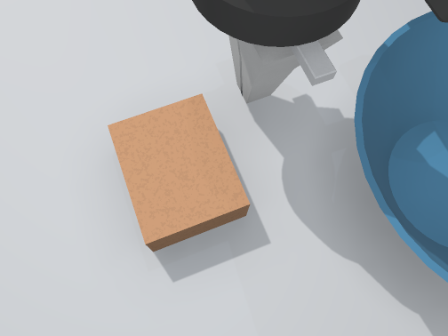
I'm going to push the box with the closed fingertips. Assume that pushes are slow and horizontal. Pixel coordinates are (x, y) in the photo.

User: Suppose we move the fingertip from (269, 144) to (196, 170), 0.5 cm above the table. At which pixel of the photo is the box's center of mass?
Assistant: (178, 171)

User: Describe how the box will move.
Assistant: It slides along with almost no turn.
